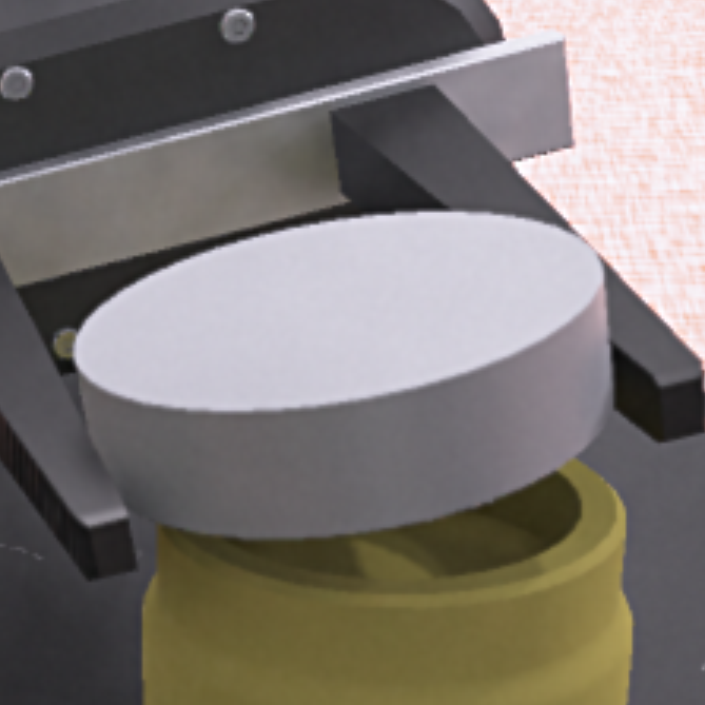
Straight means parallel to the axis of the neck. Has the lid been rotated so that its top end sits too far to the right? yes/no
no
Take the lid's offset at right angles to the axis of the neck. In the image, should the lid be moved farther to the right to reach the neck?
Yes
